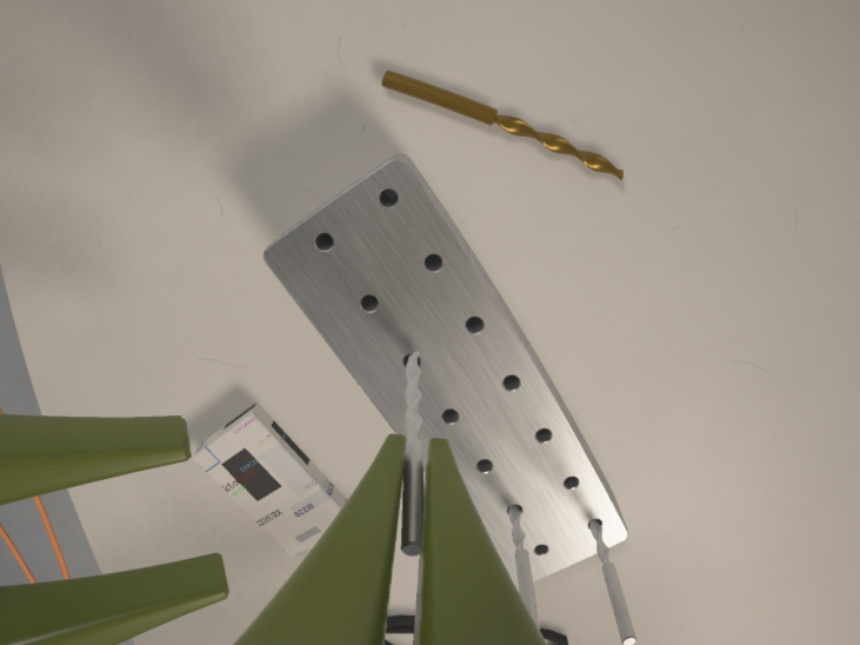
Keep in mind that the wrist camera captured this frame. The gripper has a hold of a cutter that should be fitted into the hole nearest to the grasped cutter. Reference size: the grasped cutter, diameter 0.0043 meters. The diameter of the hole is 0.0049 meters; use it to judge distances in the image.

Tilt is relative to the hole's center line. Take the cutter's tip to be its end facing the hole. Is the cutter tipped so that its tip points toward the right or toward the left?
Its tip points toward the left.
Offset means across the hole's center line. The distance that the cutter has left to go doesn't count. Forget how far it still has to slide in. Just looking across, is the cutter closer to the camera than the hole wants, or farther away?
closer
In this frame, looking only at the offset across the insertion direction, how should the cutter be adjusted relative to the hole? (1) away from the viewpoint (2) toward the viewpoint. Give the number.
1
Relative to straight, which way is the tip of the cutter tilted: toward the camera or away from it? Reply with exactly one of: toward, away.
toward
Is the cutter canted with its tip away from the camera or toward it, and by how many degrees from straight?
Tip toward the camera, 8°
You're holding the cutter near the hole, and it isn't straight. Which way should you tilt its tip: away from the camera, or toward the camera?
away
